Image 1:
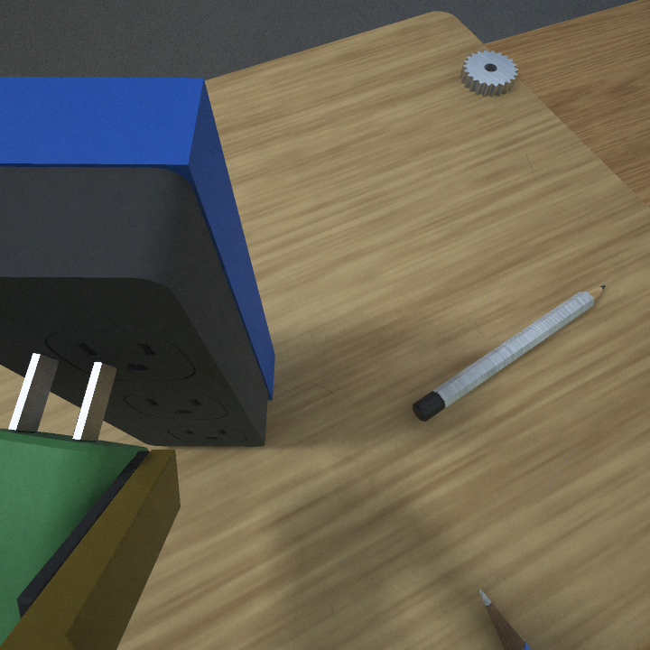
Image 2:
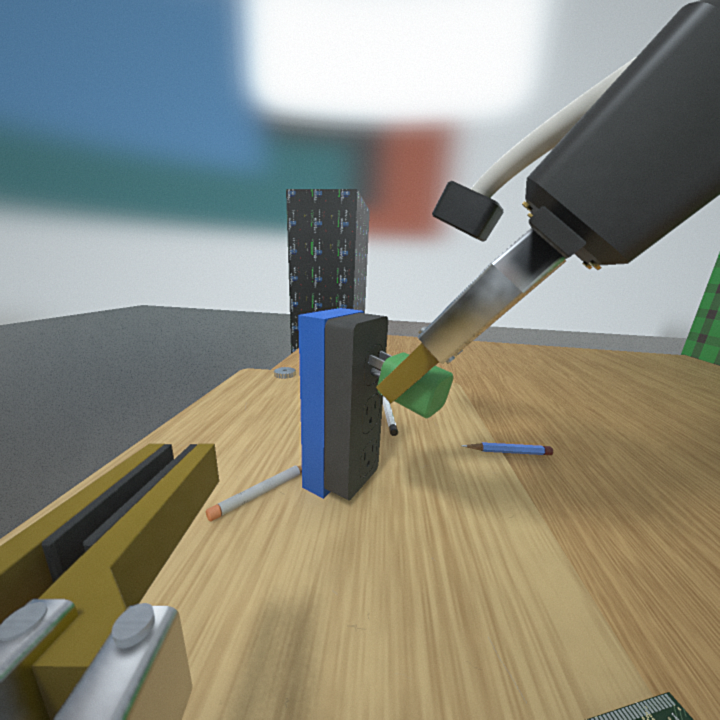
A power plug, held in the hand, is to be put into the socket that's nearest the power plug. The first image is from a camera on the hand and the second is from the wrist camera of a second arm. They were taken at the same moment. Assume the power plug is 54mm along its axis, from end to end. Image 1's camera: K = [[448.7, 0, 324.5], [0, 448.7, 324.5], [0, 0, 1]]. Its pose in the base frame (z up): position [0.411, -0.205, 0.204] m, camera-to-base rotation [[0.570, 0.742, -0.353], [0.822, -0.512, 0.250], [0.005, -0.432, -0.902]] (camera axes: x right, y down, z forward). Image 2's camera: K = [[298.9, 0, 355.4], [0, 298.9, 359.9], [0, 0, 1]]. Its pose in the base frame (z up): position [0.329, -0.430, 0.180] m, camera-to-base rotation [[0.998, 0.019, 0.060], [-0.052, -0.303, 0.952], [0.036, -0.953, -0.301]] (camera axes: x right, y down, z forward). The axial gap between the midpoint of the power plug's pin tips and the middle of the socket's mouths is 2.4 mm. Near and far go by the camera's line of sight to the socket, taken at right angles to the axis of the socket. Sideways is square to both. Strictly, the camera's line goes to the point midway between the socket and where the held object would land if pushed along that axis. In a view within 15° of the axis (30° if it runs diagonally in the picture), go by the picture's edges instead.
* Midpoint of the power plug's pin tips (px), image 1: [90, 364]
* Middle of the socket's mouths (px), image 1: [125, 359]
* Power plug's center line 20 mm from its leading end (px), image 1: [62, 460]
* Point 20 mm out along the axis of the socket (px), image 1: [106, 450]
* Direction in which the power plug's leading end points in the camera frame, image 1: [0.14, -0.95, 0.27]
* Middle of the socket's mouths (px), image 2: [374, 364]
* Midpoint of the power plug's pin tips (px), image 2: [373, 363]
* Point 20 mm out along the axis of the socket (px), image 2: [398, 370]
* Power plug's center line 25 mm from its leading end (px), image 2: [402, 377]
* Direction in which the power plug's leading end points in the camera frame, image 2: [-0.75, -0.37, 0.54]
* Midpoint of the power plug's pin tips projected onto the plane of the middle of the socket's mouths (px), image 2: [370, 362]
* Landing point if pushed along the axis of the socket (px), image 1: [92, 353]
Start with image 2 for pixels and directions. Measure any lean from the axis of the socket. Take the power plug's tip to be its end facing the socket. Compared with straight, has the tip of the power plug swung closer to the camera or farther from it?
farther
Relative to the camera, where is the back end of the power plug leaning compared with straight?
Toward the camera
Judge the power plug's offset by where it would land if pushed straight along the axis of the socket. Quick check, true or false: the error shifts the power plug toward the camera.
True
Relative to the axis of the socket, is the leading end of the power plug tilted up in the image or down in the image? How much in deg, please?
12° up
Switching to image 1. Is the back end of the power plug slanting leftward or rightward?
It slants leftward.
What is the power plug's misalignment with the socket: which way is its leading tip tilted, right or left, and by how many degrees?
Right, 3 degrees
